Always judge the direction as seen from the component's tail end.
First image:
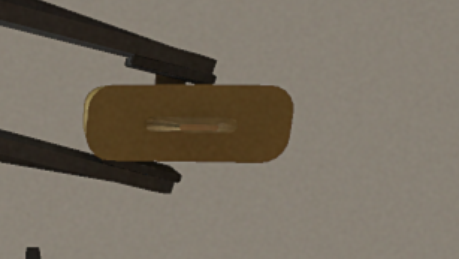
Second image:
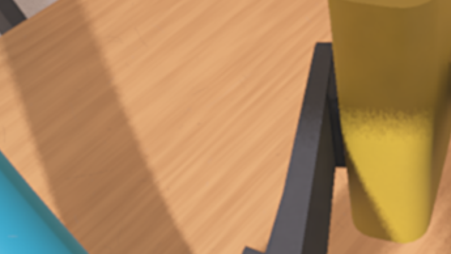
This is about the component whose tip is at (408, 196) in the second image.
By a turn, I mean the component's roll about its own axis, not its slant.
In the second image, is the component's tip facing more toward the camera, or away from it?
Away
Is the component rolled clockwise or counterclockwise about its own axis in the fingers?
Clockwise
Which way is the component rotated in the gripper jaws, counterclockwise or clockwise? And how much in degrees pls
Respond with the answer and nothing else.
Clockwise, 14°
